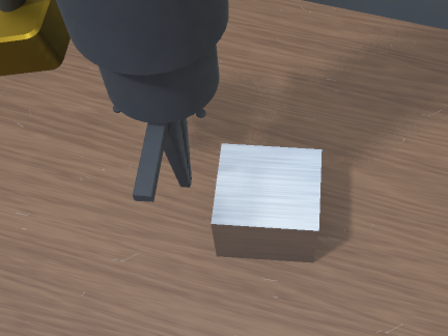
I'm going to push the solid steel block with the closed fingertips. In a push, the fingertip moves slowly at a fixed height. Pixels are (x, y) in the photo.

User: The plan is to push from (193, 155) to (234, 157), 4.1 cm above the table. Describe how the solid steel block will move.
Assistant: It slides, and turns clockwise by about 10° (seen from above).
